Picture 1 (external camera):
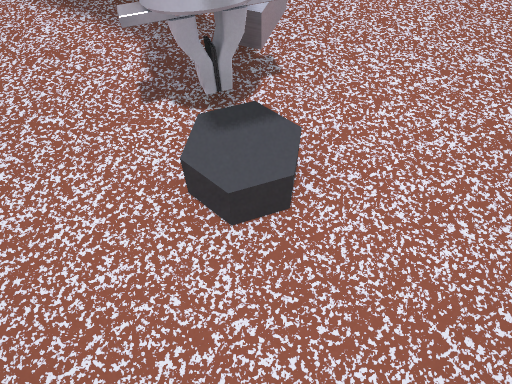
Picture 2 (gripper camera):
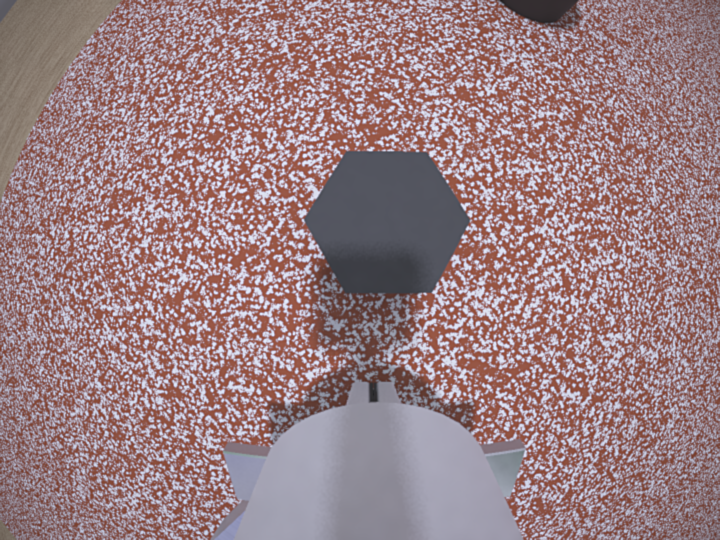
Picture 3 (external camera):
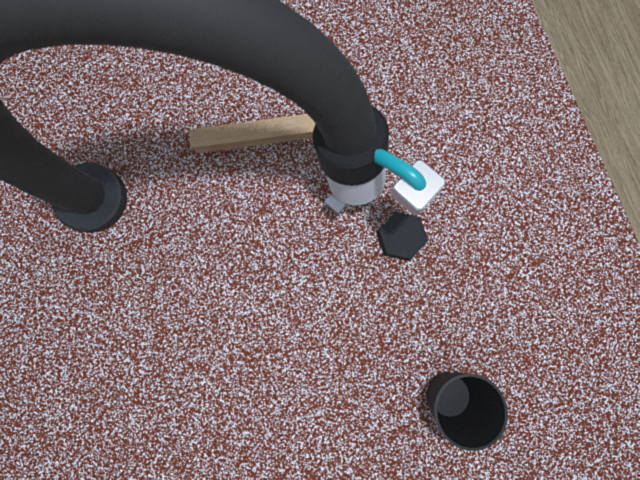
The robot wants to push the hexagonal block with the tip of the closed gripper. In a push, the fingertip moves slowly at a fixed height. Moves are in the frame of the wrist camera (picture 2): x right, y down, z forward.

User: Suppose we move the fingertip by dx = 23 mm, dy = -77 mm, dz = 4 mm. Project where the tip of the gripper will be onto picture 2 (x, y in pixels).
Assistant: [425, 226]

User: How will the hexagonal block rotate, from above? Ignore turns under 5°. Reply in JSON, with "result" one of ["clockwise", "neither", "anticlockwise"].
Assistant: {"result": "anticlockwise"}
